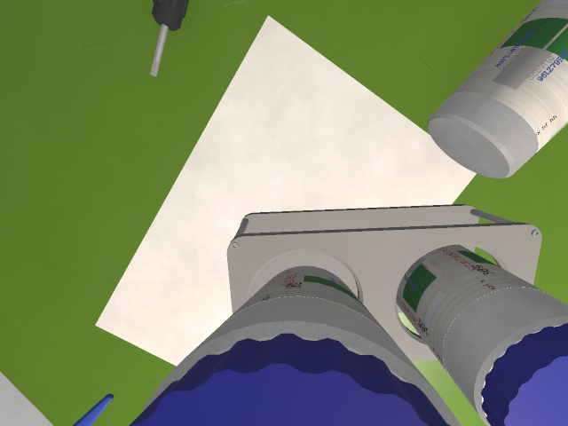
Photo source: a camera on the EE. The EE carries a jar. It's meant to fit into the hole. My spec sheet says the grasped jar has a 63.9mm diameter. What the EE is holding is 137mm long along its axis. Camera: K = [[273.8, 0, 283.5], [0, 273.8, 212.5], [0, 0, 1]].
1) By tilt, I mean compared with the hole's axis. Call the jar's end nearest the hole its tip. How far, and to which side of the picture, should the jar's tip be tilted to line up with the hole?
3° to the left
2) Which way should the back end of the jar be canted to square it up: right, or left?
It should be canted right.
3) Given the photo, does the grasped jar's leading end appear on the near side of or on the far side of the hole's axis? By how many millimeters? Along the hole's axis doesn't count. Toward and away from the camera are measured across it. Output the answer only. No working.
1.7 mm to the far side
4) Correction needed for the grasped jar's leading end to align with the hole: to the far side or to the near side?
near side
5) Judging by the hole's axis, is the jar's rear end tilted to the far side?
no
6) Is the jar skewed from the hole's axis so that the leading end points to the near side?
no
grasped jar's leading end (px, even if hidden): (306, 318)
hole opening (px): (304, 303)
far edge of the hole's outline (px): (311, 350)
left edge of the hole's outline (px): (250, 311)
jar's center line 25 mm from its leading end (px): (305, 331)
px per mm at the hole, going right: 1.5
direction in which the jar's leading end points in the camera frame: [0.10, 0.11, 0.99]
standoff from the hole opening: 13.0 mm
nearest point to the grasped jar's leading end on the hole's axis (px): (306, 315)
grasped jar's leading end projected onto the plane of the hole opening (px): (304, 306)
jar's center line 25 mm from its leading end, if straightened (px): (310, 347)
